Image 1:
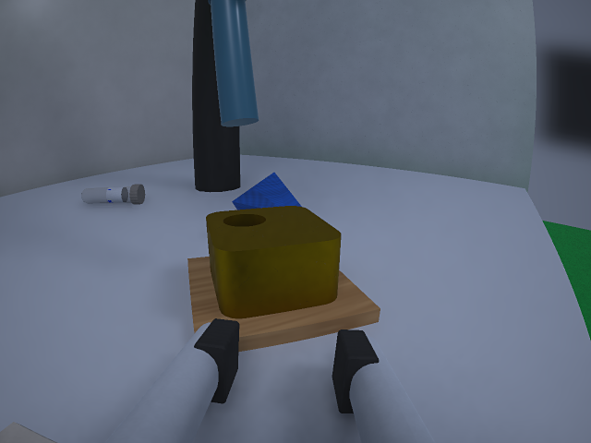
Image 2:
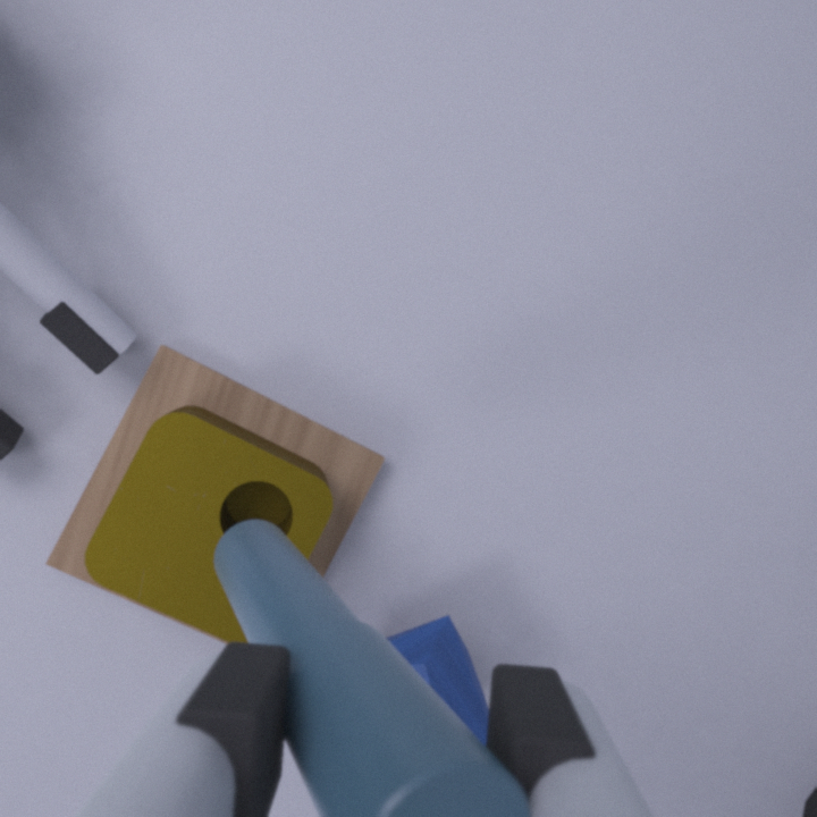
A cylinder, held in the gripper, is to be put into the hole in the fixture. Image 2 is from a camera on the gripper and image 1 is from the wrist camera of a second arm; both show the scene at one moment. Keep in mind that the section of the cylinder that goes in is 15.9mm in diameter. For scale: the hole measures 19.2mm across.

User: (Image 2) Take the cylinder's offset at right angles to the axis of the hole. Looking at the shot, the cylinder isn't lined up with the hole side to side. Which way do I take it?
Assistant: Left
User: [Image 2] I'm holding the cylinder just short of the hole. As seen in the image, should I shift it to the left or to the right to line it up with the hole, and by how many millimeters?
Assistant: To the left, 0.7 mm
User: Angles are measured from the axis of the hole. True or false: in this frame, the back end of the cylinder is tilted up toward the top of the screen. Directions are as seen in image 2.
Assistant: False
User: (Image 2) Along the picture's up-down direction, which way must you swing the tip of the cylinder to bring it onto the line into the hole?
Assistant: Downward
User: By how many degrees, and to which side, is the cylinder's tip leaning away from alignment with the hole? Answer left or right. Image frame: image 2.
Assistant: 13 degrees, left
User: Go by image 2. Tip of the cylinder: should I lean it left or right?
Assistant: Right.
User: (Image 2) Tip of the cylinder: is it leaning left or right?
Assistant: Left.
